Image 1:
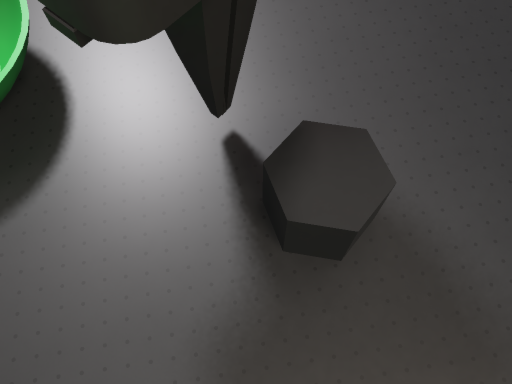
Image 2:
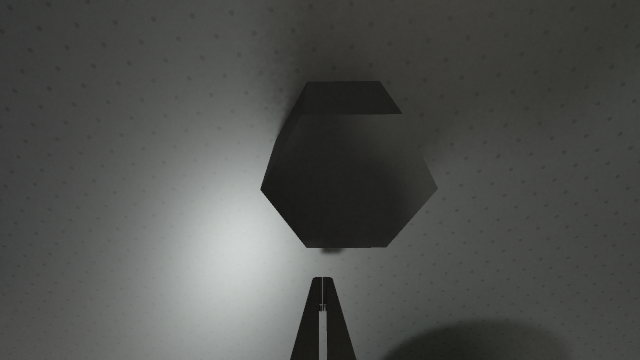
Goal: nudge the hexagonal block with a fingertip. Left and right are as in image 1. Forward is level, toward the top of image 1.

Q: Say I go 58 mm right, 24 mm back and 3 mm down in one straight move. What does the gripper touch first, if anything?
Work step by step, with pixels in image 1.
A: Path of the gripper's tip: [221, 111] to [352, 160]
Height above the table: 9 mm to 7 mm
After 37 mm, a finger hits the hexagonal block at [304, 121].
Answer: The hexagonal block
